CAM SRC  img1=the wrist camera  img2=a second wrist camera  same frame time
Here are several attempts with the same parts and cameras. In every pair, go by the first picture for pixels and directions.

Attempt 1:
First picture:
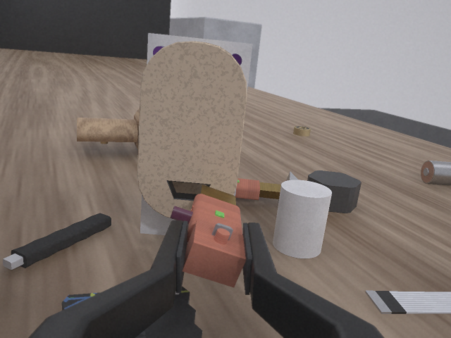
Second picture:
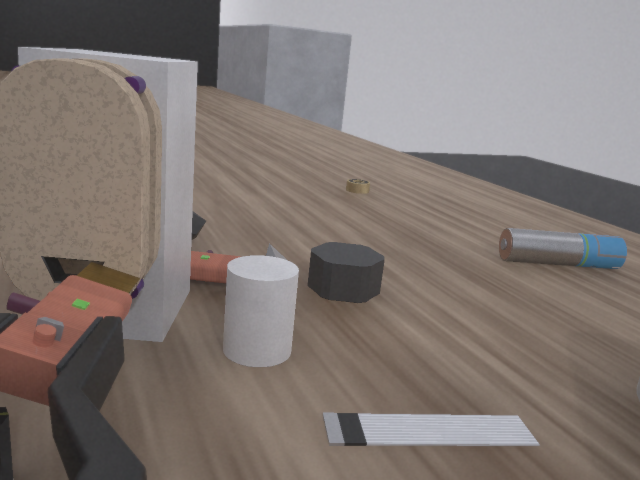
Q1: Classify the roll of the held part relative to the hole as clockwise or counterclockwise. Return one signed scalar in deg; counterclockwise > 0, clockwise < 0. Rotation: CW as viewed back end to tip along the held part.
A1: -15
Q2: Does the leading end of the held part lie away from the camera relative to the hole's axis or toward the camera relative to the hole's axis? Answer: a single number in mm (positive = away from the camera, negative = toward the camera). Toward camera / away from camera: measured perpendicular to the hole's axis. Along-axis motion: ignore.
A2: 0.3
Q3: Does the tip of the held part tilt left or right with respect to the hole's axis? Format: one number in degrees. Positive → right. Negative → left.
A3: 0
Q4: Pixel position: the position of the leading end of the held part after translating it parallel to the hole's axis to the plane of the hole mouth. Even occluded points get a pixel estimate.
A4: x=216, y=195

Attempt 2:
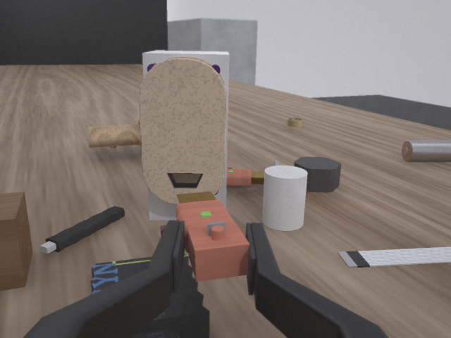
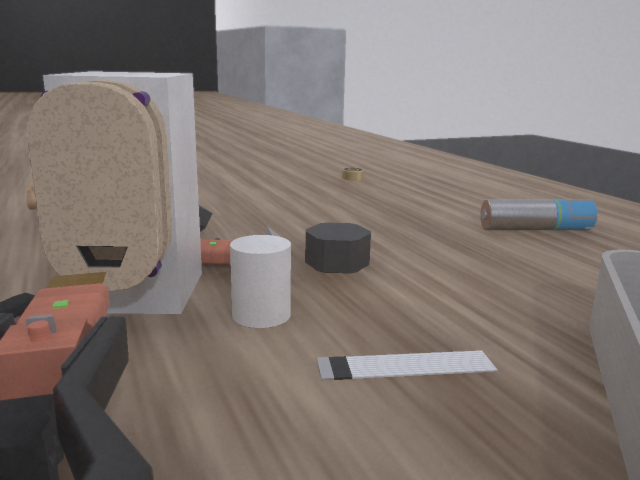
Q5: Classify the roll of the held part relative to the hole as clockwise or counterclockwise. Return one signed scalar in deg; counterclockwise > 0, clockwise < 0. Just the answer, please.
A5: 2
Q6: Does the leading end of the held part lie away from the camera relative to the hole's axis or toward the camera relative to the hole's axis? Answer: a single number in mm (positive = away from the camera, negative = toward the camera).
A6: -6.1
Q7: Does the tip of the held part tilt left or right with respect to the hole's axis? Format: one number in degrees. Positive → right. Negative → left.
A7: -12
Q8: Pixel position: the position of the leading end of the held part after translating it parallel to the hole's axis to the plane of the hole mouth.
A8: x=198, y=171
